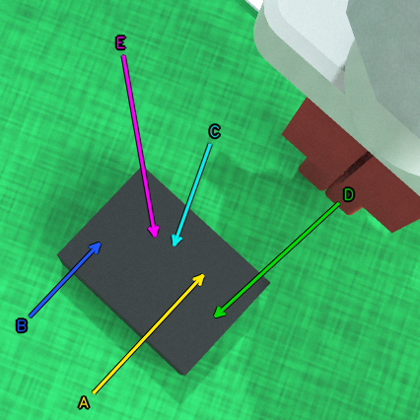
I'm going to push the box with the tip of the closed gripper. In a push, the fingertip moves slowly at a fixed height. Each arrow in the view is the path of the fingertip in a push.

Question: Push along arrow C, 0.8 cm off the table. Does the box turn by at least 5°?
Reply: No.

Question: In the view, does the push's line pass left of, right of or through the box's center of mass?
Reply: Through it

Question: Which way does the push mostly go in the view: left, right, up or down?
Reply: down
